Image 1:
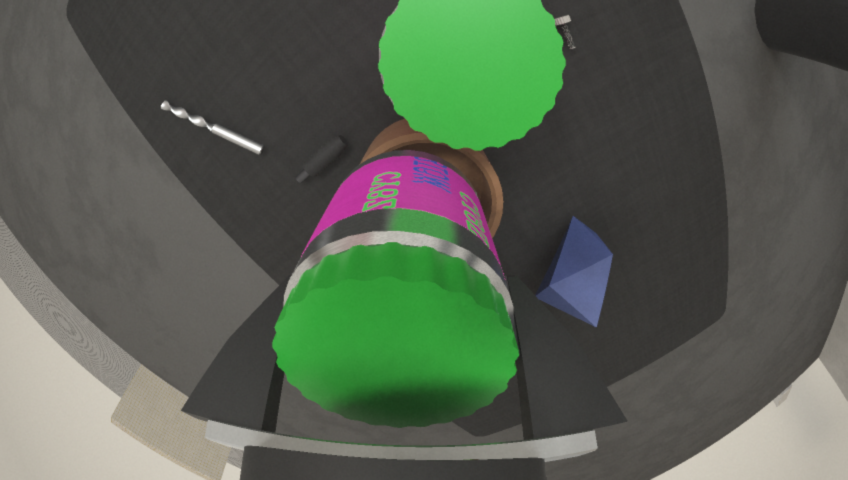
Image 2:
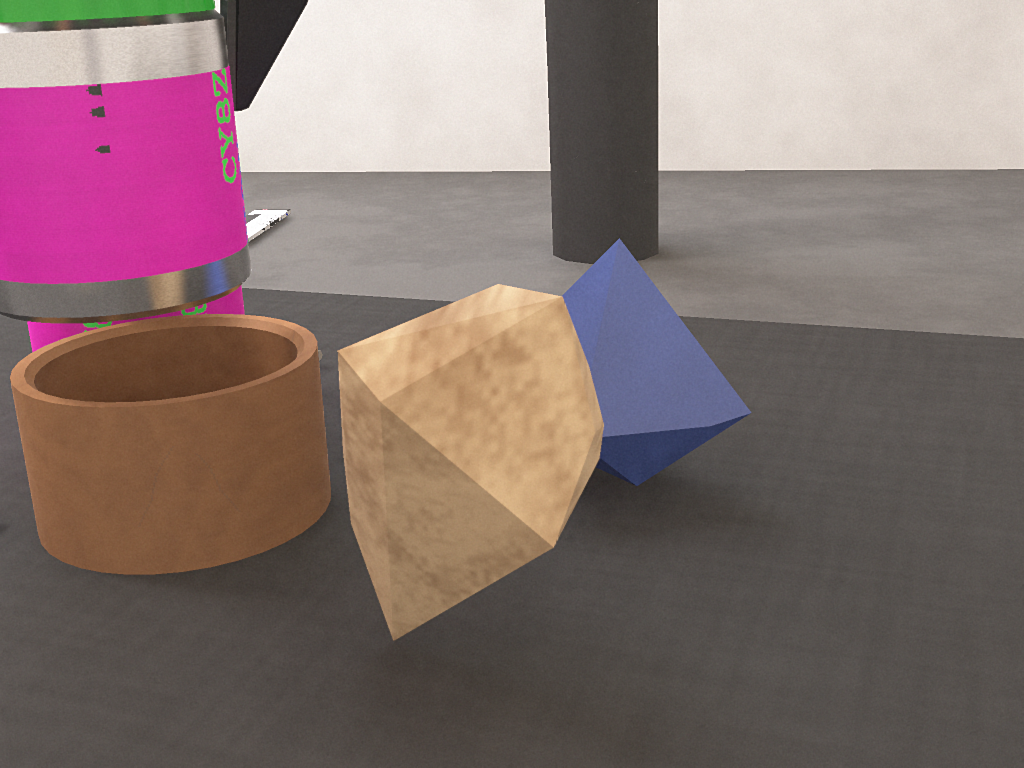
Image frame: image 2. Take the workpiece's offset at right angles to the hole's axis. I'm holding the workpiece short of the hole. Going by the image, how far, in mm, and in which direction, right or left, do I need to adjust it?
9 mm, right
